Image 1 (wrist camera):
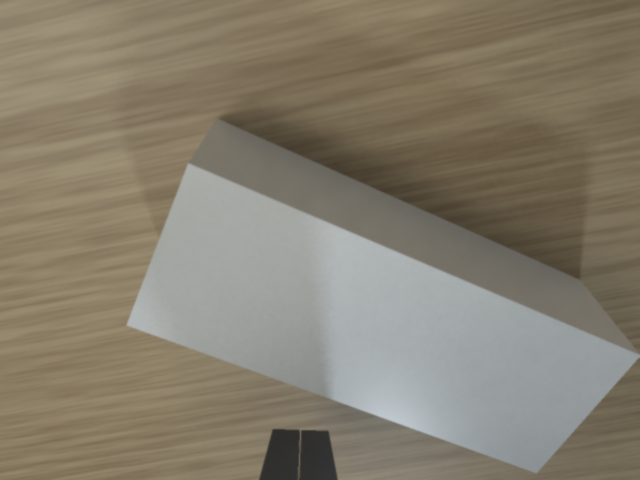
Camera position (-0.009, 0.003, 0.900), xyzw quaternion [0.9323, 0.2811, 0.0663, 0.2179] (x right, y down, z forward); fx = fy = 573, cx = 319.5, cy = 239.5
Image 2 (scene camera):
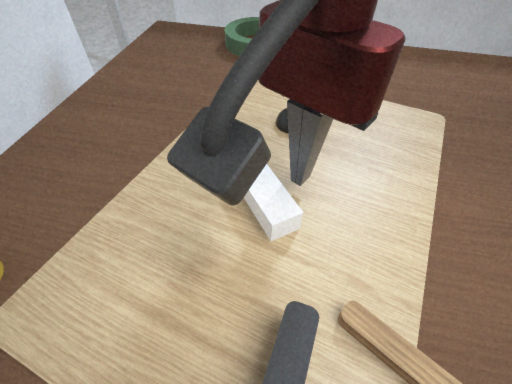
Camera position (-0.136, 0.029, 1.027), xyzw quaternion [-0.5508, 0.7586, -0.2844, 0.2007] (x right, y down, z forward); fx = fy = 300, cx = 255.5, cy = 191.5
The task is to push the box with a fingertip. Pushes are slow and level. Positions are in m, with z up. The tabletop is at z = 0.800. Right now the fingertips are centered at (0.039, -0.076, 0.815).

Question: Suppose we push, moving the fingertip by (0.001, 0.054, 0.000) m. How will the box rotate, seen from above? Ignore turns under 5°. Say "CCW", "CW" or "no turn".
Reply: CCW

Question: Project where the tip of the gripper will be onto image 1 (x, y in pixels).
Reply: (473, 264)
